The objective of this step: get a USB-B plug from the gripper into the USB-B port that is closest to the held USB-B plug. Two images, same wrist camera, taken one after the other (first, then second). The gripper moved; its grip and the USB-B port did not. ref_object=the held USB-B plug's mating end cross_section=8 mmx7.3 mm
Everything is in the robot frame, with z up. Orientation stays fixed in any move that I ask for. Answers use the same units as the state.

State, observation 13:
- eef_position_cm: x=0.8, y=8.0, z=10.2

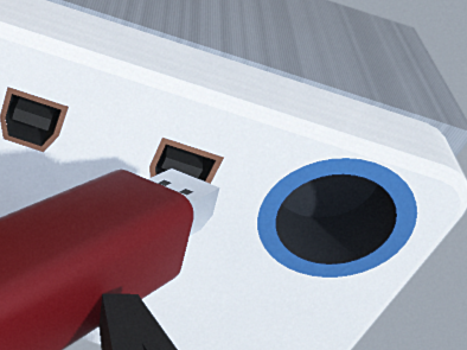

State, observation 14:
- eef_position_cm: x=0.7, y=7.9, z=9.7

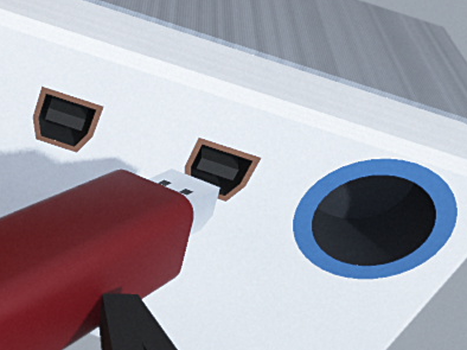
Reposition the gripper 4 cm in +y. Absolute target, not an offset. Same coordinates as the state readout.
x=0.7, y=11.9, z=9.7

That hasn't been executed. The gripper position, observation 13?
x=0.8, y=8.0, z=10.2
